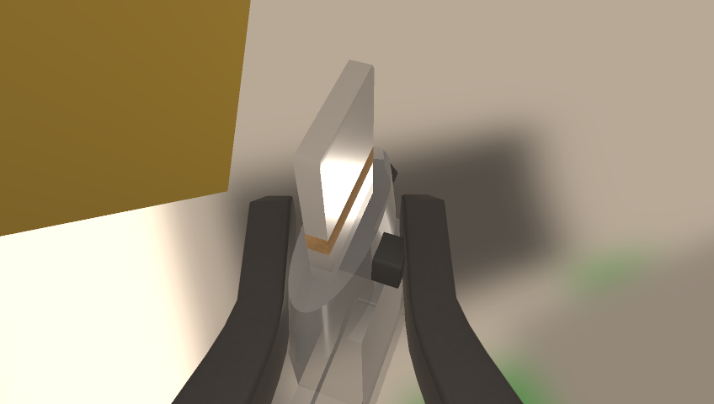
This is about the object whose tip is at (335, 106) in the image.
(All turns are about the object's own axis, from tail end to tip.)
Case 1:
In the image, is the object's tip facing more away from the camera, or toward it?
toward

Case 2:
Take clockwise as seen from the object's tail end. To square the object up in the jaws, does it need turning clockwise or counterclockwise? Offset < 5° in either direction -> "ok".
clockwise
